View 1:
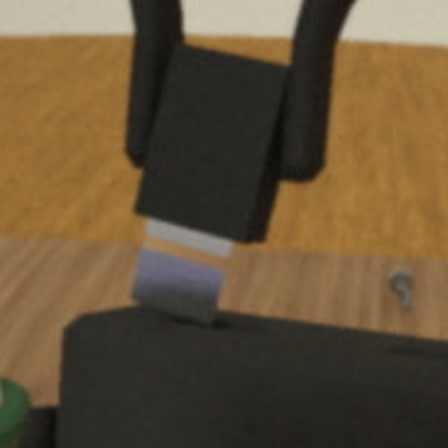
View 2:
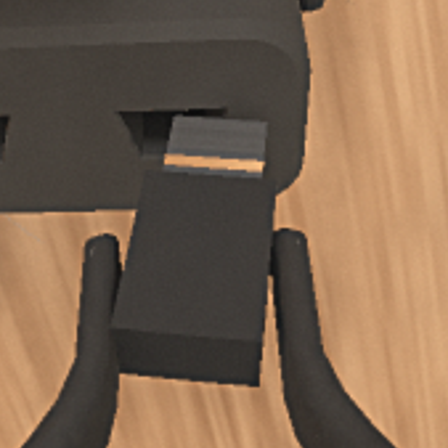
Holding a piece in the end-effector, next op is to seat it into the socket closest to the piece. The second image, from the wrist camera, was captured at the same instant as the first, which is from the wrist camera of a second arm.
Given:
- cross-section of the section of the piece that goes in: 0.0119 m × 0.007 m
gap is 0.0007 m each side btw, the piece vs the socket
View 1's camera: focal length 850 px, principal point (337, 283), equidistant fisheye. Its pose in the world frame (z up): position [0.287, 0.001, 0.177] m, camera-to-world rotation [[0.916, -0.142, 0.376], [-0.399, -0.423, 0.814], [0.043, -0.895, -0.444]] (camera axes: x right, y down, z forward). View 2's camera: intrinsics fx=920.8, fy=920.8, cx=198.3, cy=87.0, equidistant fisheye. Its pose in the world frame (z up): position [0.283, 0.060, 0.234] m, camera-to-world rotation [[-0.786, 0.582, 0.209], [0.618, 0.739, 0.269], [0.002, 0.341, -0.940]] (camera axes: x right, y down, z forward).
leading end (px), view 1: (180, 310)
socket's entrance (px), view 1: (224, 324)
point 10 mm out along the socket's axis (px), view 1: (231, 248)
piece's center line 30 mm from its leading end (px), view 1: (235, 87)
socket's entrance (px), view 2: (173, 134)
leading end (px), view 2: (220, 137)
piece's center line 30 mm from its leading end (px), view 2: (191, 329)
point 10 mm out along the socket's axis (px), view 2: (174, 192)
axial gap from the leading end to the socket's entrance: 1 mm
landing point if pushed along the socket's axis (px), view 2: (220, 131)
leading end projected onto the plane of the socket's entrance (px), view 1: (179, 318)
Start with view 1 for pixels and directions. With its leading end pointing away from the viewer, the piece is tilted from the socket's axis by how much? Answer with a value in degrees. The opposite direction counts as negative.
4
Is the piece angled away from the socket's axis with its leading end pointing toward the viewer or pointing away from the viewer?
away
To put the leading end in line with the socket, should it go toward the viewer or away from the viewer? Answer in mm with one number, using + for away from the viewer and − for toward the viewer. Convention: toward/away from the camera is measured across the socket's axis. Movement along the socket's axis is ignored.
-2
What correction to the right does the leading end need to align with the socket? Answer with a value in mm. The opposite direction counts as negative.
6
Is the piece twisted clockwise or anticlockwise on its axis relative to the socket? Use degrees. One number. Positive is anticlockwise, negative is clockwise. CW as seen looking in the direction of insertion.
0
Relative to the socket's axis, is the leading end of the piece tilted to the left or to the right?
left
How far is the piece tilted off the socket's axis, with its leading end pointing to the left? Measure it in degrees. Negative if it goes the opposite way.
8
